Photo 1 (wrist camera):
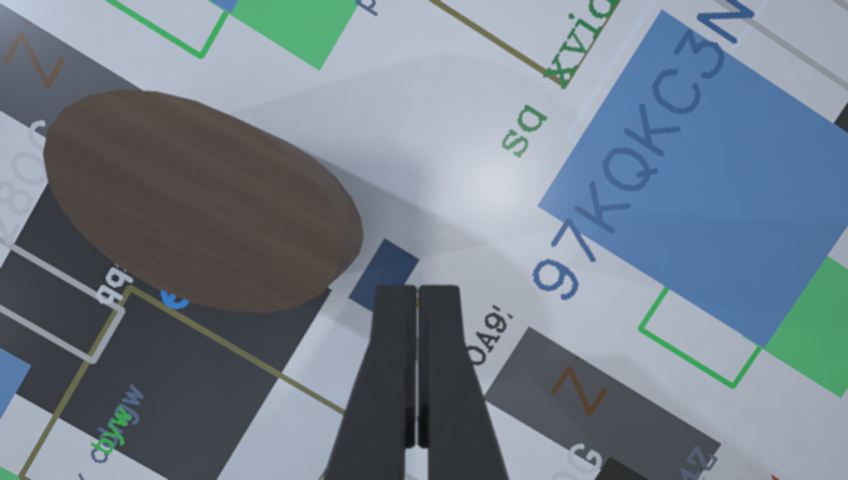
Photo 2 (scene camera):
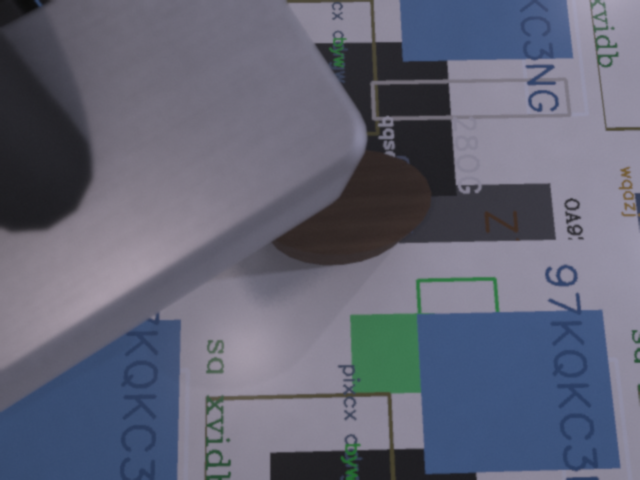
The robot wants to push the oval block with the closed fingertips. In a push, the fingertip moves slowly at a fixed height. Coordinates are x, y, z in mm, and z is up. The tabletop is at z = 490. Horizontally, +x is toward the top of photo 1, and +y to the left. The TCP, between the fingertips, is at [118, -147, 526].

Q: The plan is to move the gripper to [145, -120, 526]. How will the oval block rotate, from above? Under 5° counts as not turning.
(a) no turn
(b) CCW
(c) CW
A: b
